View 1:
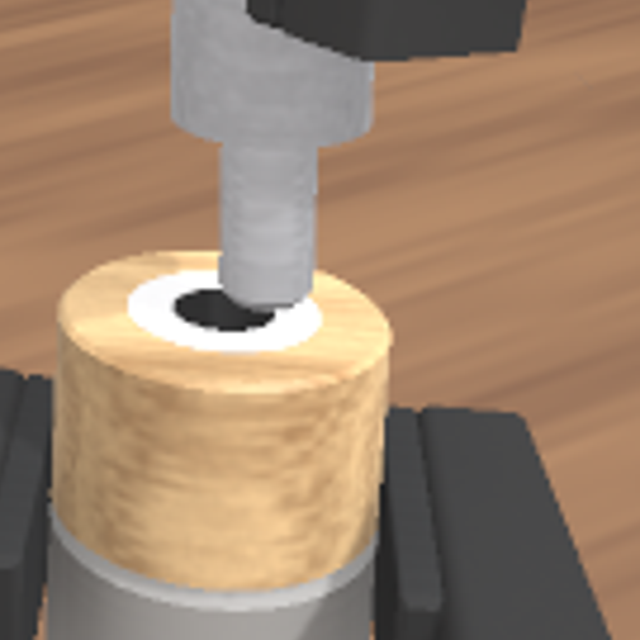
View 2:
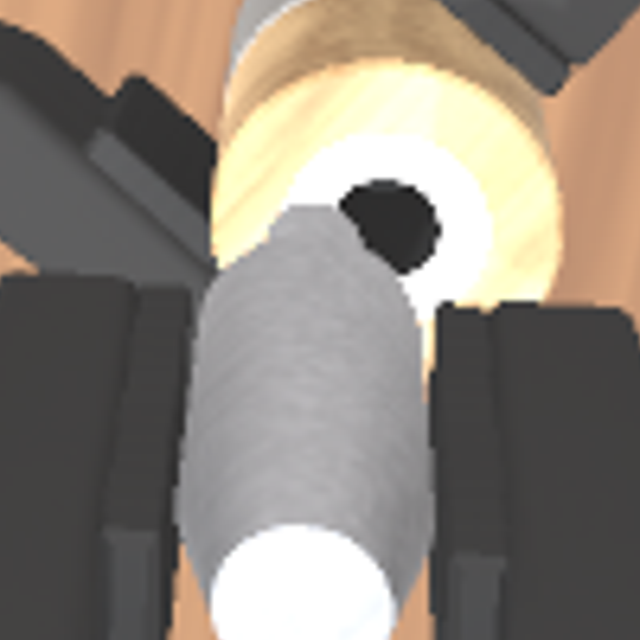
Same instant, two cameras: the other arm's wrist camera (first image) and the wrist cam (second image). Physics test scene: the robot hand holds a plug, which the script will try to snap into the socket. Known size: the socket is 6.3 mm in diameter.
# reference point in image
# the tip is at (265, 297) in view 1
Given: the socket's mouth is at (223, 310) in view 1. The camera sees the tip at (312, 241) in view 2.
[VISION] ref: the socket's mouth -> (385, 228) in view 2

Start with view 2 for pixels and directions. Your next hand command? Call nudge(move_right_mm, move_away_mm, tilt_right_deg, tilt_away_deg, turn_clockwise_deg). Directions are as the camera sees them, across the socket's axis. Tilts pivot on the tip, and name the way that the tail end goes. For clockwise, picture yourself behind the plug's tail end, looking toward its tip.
nudge(4.1, 0.4, 0, 2, 0)
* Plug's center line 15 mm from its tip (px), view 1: (272, 48)
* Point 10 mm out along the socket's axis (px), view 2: (389, 321)
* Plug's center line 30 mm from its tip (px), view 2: (303, 561)
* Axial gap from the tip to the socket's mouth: 2.4 mm
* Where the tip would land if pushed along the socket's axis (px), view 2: (313, 220)
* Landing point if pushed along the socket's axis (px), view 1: (263, 336)

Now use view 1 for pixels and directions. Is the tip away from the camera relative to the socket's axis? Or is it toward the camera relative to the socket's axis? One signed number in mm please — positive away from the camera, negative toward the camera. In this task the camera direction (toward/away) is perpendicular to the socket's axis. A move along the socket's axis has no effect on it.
-3.3
